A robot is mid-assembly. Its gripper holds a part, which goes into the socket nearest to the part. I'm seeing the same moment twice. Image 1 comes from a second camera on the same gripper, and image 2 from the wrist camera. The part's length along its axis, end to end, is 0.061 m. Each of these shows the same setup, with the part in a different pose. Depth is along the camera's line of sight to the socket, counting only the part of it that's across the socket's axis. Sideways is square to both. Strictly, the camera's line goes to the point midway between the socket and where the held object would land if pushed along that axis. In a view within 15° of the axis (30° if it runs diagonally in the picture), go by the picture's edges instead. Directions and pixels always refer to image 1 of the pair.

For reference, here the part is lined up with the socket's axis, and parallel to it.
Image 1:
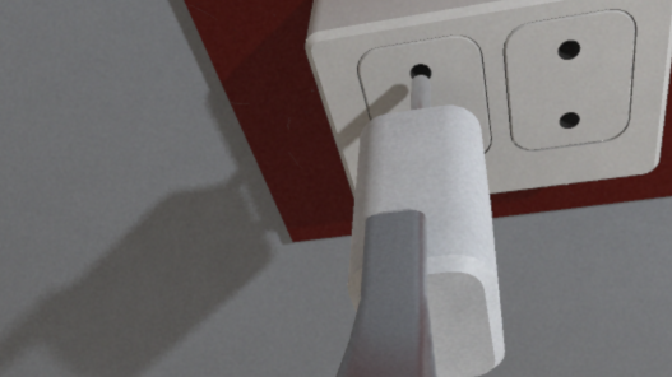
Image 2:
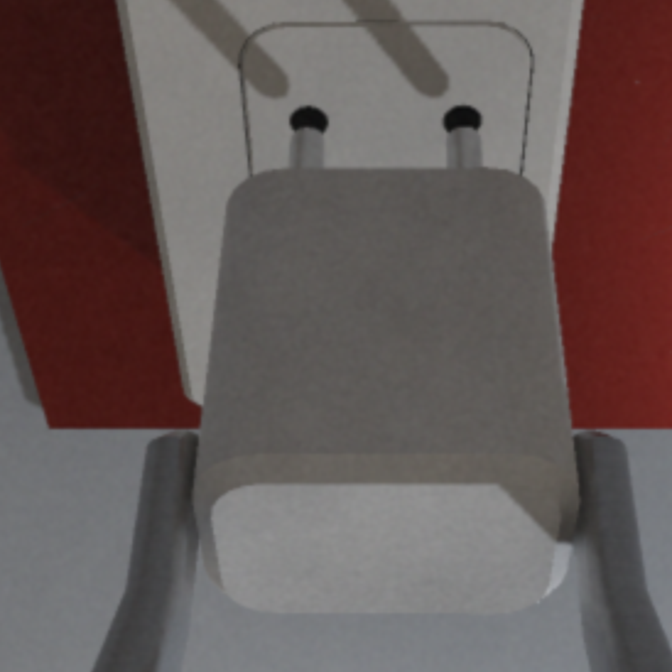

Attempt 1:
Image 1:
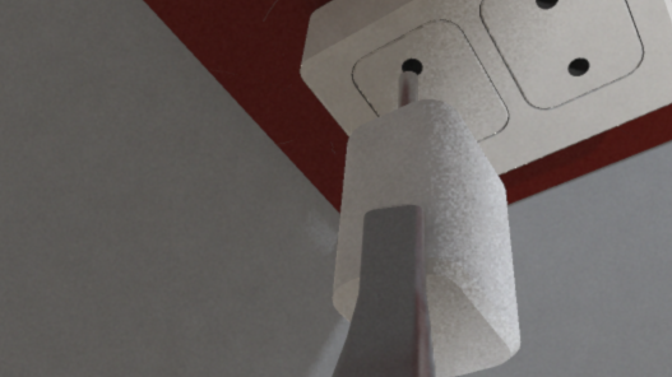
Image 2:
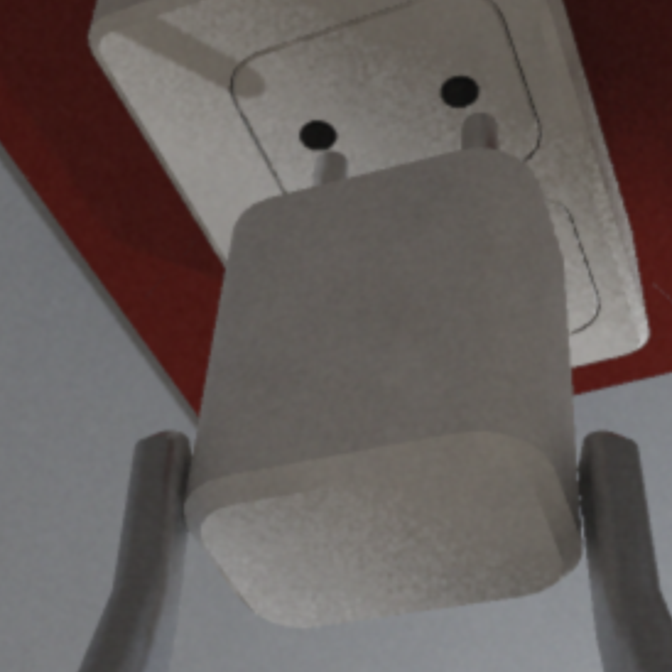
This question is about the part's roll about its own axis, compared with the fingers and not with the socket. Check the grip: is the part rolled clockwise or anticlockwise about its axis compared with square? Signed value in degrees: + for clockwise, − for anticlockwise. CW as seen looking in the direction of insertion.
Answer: -19
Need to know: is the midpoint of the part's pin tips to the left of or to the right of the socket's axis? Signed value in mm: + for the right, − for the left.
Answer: -1
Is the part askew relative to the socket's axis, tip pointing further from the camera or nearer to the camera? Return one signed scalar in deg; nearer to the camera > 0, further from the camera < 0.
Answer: 3
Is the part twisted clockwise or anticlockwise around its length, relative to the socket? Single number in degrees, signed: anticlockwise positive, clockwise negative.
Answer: -1
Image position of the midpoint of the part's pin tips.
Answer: [428, 108]

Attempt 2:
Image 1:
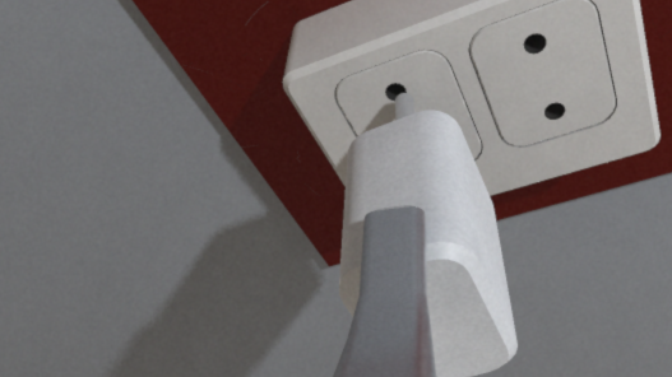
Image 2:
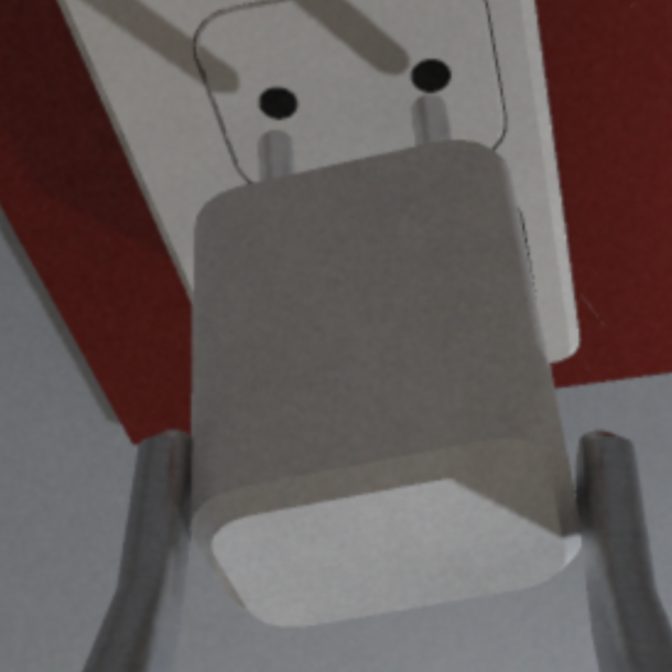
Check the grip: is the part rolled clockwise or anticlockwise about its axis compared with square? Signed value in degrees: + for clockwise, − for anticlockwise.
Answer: -12
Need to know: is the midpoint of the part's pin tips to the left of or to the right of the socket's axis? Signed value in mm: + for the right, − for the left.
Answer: 2
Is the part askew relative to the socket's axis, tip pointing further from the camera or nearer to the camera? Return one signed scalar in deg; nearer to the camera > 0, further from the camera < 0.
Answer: -5
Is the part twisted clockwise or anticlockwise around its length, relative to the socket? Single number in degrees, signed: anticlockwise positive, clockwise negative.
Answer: 1
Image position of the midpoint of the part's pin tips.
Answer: [420, 133]

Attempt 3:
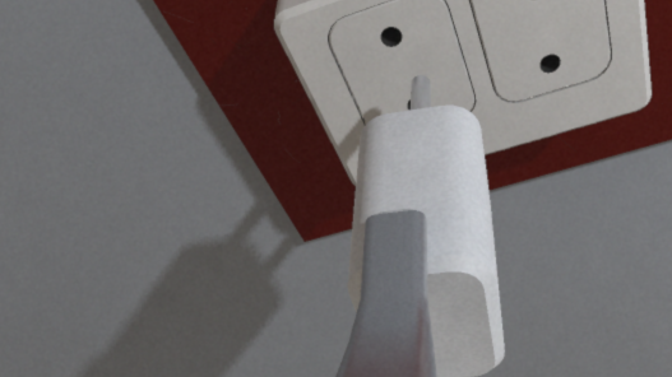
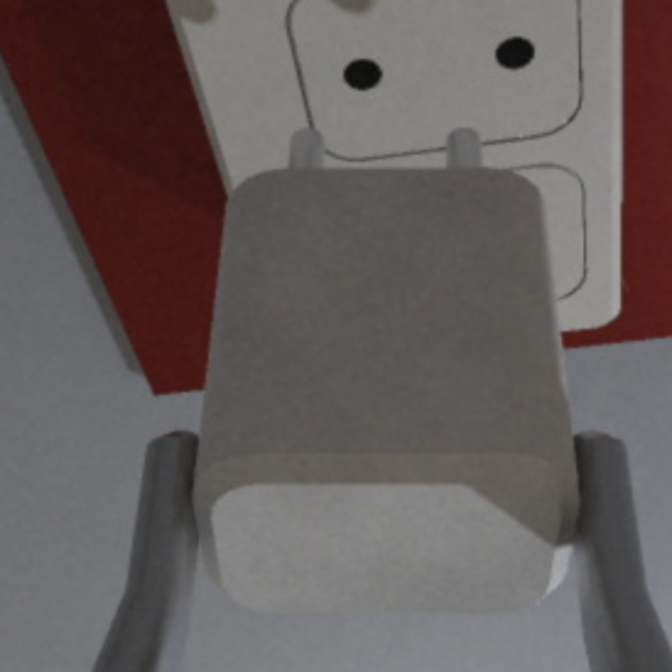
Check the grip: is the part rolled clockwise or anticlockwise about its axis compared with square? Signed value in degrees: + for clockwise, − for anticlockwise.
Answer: 0
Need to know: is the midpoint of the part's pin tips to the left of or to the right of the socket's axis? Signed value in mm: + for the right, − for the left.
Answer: 4
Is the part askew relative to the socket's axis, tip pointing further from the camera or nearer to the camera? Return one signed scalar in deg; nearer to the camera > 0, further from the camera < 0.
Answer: 2
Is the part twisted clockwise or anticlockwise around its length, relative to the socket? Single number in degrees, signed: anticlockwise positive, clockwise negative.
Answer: -8
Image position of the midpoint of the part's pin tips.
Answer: [427, 117]

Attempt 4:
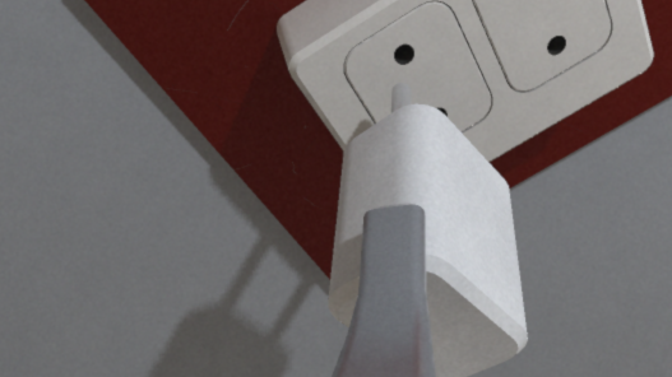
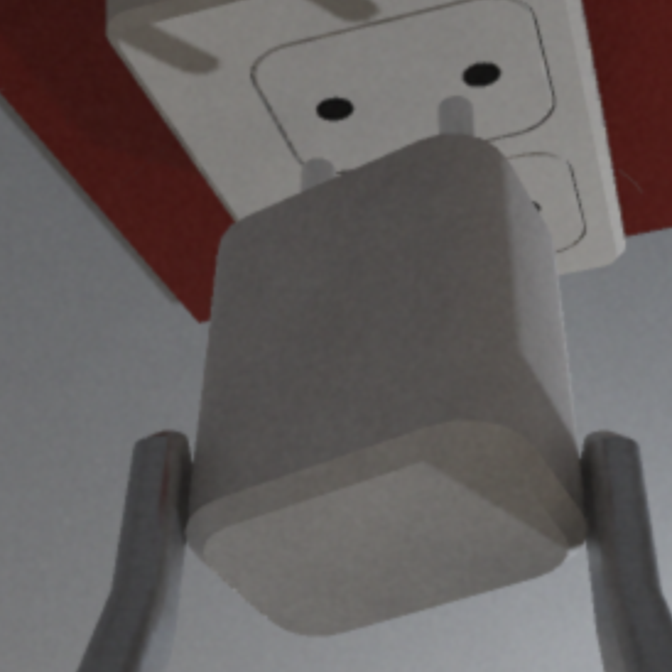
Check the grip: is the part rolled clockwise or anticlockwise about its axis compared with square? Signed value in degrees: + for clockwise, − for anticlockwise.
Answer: -28
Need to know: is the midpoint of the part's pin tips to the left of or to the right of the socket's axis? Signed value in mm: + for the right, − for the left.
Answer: -2
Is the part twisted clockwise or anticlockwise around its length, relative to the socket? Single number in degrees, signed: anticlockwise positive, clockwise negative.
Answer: 13
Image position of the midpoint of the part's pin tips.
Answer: [427, 117]
